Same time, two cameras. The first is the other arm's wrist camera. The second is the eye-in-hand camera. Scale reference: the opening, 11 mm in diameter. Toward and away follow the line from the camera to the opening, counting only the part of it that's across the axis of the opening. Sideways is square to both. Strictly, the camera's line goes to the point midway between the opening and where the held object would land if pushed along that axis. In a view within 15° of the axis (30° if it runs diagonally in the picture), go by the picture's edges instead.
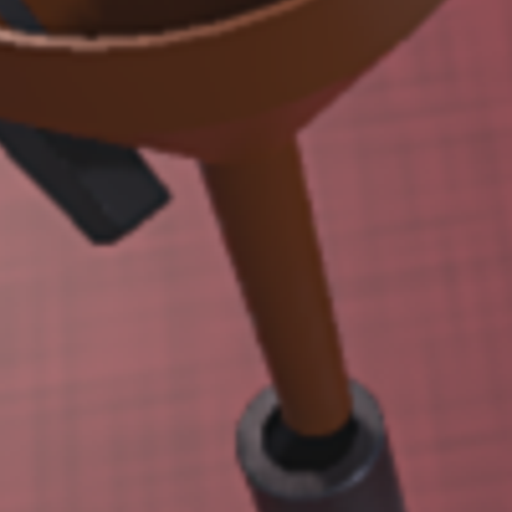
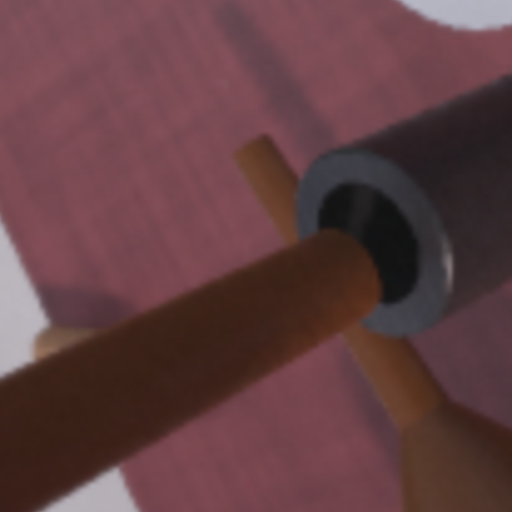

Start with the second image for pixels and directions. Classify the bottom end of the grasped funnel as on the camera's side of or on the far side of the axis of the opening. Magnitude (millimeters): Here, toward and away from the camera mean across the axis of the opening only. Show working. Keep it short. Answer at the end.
The second image: tip at x=342, y=273, opening at x=367, y=242
The first image: tip at x=317, y=405, opening at x=309, y=432
Let g be the gap along the axis, d the offset away from the second image's camera, and s the offset downward in the second image
s ≈ 1.3 mm
In the second image it looks 3.4 mm out along the axis: 0.67 g + 0.74 d = 3.4
In the first image it looks 1.8 mm across the axis (right is positive): 0.98 d + 0.19 s = 1.8
Solving: g = 3.3 mm, d = 1.6 mm
=> Far side, 1.6 mm
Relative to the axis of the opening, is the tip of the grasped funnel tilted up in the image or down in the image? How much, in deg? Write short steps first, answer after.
Tip at x=342, y=273
30 mm back along its center line: x=106, y=397
If it were straight, that would be at x=107, y=394
The difference has a component of 2.4 px down in the image
At about 14.07 px/mm, that's 2.4 / 14.07 = 0.2 mm
Its back end leans asin(0.2 / 30) = 0° that way
=> 0°
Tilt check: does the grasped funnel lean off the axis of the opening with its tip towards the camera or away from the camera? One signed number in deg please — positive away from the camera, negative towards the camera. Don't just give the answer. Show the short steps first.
Tip at x=342, y=273
30 mm back along its center line: x=106, y=397
If it were straight, that would be at x=107, y=394
The difference has a component of 2.7 px away from the camera
At about 7.87 px/mm, that's 2.7 / 7.87 = 0.3 mm
Its back end leans asin(0.3 / 30) = 1° that way, so its tip points towards the camera
=> -1
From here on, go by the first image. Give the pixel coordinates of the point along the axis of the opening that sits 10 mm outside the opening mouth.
x=294, y=385
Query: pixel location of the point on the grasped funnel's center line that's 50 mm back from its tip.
x=240, y=124
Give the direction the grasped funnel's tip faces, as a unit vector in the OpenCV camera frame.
[0.00, 0.58, 0.81]
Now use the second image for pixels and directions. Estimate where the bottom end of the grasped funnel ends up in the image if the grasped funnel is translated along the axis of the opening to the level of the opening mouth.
x=364, y=262
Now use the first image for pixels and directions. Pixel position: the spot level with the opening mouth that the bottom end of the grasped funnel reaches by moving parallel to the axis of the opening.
x=321, y=420
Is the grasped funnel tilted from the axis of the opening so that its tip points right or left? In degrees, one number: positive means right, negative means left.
-1
